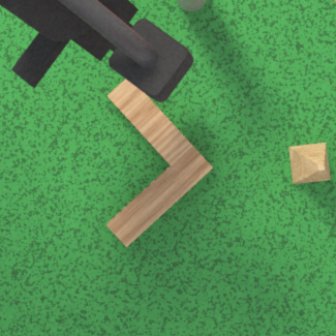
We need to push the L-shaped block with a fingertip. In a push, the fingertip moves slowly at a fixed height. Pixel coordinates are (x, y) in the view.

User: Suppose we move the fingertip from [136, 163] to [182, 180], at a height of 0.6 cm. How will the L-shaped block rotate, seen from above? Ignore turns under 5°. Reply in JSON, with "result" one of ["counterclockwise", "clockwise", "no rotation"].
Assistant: {"result": "counterclockwise"}
